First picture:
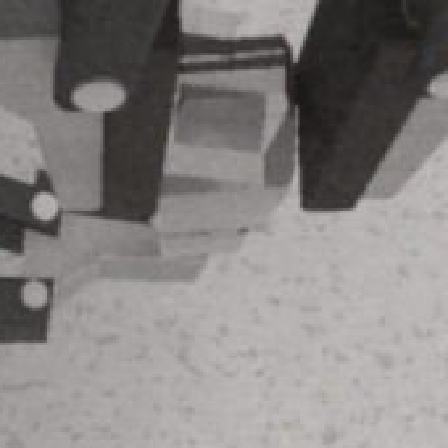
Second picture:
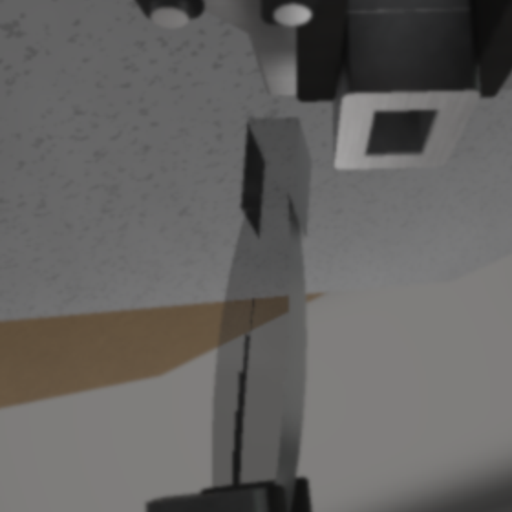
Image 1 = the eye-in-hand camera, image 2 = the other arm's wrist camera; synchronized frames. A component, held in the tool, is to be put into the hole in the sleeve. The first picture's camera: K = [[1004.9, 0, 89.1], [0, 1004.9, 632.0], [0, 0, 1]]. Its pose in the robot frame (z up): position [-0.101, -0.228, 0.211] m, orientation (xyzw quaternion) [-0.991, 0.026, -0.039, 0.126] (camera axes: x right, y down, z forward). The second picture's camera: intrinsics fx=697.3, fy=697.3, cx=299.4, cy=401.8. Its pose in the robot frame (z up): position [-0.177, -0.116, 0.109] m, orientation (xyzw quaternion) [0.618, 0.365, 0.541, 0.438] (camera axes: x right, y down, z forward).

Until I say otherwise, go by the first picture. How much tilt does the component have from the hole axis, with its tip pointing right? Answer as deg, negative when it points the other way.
0
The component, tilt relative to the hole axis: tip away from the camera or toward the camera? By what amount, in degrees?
5° away
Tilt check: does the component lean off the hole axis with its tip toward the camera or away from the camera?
Away
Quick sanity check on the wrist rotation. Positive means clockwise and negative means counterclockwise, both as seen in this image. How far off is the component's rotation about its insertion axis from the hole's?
-9°
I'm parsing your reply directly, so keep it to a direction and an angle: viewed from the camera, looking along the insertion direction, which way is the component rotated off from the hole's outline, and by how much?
counterclockwise 9°
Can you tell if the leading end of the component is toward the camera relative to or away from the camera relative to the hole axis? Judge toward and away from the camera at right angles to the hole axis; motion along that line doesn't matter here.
Toward
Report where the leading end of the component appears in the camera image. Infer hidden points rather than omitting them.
(199, 231)
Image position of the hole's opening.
(219, 117)
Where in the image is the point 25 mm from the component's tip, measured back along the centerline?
(208, 190)
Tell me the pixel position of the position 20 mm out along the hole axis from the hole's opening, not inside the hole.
(233, 58)
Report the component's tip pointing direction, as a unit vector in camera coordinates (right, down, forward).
[0.06, -0.16, 0.99]
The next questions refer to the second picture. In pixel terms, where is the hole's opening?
(399, 134)
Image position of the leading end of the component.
(281, 138)
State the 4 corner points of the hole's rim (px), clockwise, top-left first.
(375, 112), (438, 110), (421, 154), (366, 155)
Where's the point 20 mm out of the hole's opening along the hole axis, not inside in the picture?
(405, 254)
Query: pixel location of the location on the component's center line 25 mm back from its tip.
(270, 289)
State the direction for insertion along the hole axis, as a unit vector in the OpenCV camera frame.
[-0.03, -0.99, 0.10]
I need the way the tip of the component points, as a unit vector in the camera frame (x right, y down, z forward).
[0.07, -0.99, 0.12]
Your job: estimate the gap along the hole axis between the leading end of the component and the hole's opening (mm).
0.7
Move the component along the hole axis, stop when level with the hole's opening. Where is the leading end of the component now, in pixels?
(281, 134)
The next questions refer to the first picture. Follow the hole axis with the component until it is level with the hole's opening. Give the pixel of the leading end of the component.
(198, 232)
